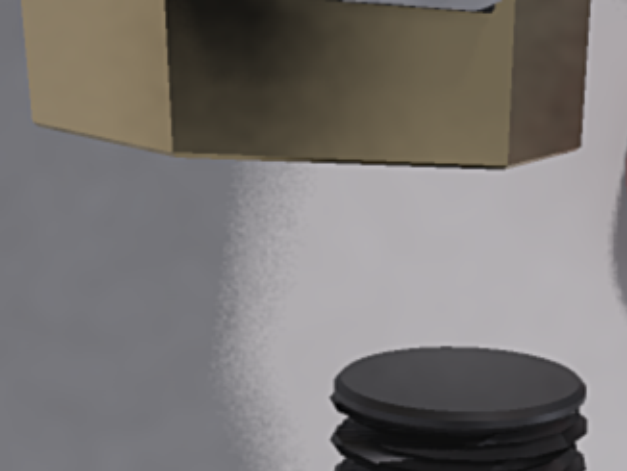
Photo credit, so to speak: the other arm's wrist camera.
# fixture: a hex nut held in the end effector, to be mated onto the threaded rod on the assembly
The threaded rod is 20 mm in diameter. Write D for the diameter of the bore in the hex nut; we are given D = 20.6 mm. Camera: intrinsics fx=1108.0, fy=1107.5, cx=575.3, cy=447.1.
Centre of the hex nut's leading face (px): [325, 139]
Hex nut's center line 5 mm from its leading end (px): [325, 63]
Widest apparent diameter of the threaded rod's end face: 239 px
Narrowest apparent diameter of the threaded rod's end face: 65 px
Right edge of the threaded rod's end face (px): [578, 377]
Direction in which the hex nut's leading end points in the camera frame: [-0.07, 0.94, 0.33]
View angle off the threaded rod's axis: 74°
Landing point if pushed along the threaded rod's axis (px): [330, 376]
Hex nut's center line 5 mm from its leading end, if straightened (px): [324, 63]
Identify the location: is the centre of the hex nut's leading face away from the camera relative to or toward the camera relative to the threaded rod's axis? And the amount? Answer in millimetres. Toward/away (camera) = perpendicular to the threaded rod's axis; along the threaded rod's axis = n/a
0.6 mm toward
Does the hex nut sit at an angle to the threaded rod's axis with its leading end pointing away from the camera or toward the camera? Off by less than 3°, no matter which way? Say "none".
none
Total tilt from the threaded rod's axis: 1°
